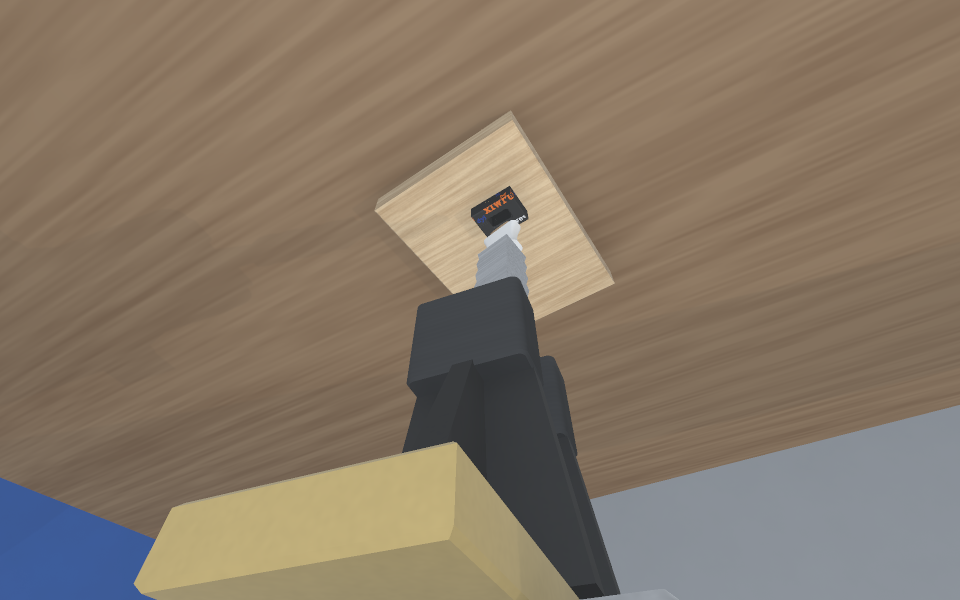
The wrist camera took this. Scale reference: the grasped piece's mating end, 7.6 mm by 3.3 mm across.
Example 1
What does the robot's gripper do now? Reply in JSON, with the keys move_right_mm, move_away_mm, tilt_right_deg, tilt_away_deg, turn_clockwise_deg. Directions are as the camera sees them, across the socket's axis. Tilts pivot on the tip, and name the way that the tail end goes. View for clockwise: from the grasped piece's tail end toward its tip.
{"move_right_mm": -0.5, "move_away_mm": 3.7, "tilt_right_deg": 2, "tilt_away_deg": 11, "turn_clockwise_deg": 5}
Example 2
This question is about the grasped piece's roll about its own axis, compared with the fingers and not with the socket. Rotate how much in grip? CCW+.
-18°
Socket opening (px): [499, 218]
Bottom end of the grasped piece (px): [502, 228]
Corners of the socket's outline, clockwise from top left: [487, 220], [506, 208], [512, 216], [493, 227]
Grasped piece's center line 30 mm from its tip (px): [501, 268]
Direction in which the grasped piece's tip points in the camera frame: [0.04, -0.50, 0.87]
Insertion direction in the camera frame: [-0.01, -0.64, 0.77]
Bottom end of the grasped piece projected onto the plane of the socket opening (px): [500, 209]
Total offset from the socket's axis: 4 mm
